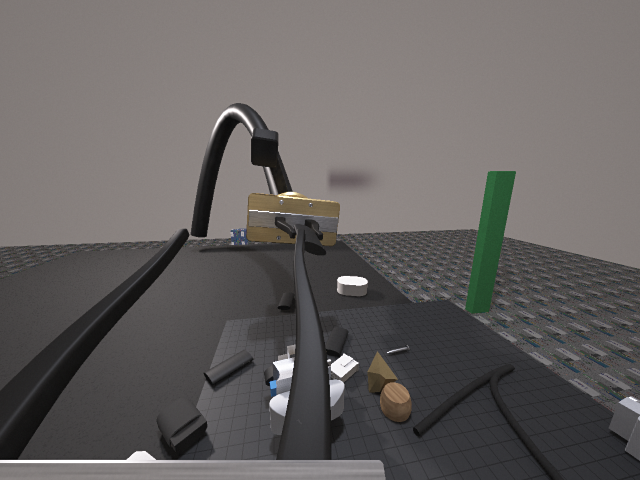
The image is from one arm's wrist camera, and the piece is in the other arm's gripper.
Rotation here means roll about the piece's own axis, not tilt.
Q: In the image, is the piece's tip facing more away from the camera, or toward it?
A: Toward

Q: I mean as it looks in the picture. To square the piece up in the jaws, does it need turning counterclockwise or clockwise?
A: Counterclockwise

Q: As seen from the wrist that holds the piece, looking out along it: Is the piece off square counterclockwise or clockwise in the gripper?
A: Counterclockwise
